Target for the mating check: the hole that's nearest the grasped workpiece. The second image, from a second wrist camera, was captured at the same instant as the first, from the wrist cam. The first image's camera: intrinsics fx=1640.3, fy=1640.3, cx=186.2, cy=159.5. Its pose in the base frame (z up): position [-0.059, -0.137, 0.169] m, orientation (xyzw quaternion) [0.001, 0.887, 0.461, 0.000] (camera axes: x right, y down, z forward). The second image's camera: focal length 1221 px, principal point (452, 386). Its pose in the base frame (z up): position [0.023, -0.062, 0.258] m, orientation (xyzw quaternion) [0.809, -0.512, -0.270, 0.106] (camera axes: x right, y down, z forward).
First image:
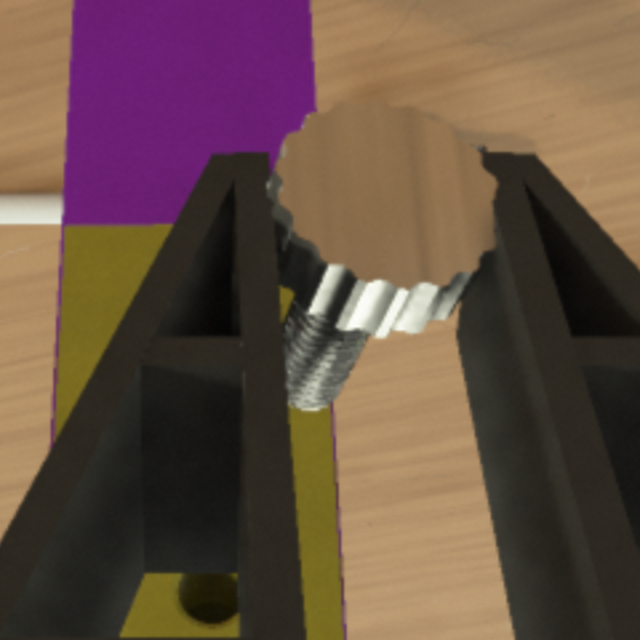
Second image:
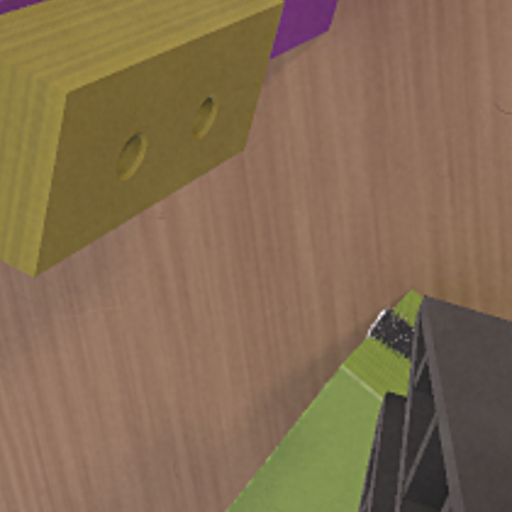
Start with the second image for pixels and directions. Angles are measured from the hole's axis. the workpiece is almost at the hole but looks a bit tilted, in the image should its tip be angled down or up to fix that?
its tip should be angled down.
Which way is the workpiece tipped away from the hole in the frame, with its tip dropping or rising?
rising
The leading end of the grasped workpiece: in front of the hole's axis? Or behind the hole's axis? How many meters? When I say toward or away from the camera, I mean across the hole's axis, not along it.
behind, 0.0037 m
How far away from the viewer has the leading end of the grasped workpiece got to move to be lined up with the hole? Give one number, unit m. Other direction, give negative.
-0.0037
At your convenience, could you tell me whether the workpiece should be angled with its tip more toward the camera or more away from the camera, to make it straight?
Away
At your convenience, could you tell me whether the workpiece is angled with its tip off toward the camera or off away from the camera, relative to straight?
Toward
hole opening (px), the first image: (212, 588)
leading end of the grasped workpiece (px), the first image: (303, 375)
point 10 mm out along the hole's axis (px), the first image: (213, 547)
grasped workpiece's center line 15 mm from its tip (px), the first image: (356, 262)
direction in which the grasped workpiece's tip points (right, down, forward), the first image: [-0.17, 0.59, 0.79]
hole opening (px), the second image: (131, 156)
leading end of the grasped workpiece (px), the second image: (376, 320)
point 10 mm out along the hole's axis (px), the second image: (192, 187)
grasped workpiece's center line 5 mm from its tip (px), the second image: (406, 340)
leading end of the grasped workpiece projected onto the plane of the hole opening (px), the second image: (126, 192)
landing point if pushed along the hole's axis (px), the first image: (278, 582)
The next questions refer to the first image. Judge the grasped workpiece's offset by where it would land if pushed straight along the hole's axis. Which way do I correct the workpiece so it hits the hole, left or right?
left
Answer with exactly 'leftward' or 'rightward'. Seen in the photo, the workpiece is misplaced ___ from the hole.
rightward
